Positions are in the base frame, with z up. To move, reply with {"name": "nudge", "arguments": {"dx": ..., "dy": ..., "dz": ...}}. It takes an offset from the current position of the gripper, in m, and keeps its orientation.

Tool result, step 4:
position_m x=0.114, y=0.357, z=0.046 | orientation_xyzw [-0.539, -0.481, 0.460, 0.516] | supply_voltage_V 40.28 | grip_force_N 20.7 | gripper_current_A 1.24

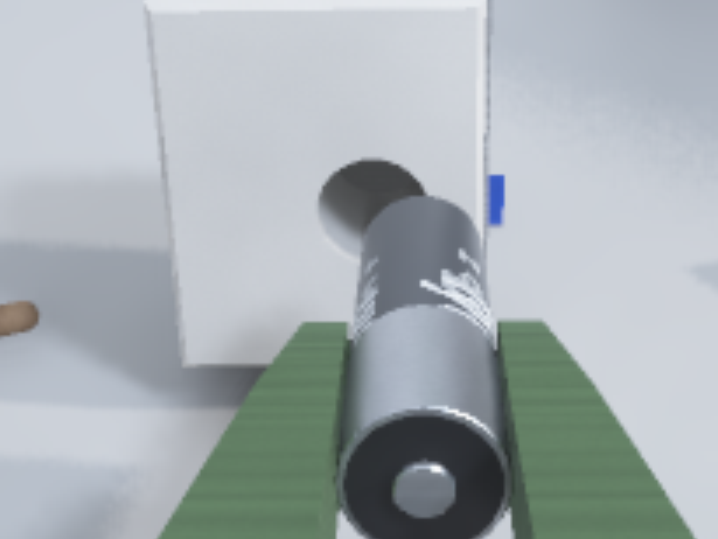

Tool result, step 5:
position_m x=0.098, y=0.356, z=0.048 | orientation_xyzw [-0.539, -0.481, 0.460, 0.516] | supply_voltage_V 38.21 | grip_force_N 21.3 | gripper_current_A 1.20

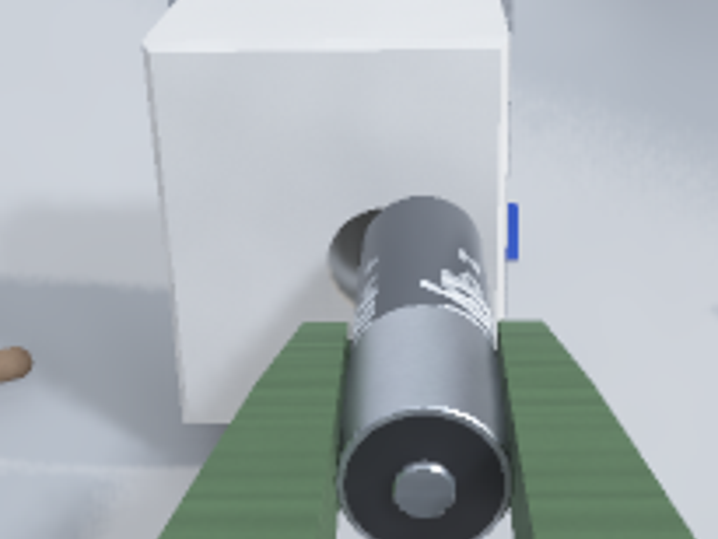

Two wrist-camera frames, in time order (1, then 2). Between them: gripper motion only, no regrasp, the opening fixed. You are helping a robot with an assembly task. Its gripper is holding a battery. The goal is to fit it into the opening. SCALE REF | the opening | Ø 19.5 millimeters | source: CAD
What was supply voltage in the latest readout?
38.21 V
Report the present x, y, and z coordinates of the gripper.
x=0.098, y=0.356, z=0.048
